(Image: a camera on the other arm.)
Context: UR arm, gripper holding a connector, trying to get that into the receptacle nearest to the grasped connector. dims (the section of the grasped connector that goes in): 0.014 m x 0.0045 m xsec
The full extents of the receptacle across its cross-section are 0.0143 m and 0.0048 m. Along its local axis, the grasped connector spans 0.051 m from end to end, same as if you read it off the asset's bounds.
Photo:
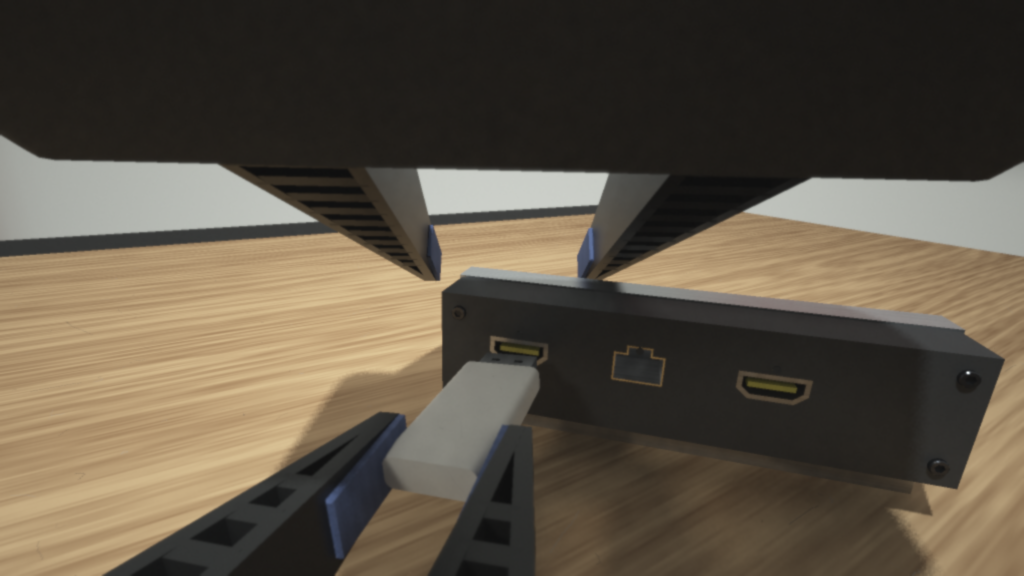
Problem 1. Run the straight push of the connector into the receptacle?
Not yet. Roll the connector 4 degrees clockwise, as seen from its tail end. Then guide it straight in.
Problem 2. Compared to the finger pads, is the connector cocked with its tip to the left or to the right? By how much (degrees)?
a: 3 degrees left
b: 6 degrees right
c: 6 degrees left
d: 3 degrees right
d
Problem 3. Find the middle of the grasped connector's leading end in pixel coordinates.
[512, 361]
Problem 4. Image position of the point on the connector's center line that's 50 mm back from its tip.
[430, 477]
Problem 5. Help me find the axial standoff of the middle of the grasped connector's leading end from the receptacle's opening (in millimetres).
6.8 mm
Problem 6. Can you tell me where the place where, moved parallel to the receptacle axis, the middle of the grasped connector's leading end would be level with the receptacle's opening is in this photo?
[518, 351]
